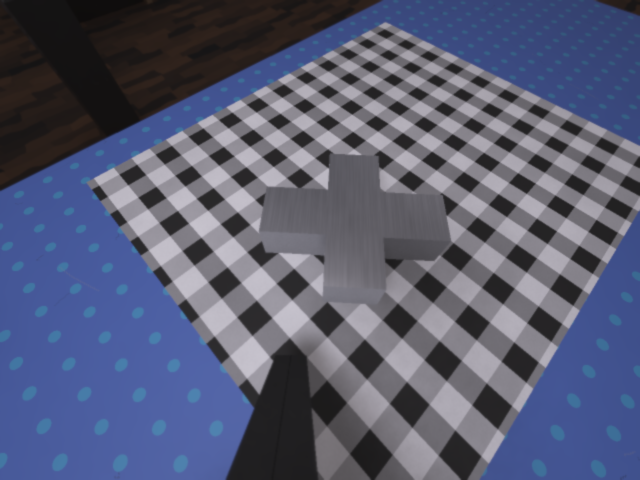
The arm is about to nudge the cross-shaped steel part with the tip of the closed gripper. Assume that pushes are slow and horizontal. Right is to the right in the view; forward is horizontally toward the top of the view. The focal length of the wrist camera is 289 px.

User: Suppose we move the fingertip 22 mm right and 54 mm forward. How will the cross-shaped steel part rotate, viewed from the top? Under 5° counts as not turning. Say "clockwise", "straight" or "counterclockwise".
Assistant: straight

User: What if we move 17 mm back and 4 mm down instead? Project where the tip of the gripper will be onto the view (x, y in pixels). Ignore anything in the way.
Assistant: (290, 414)
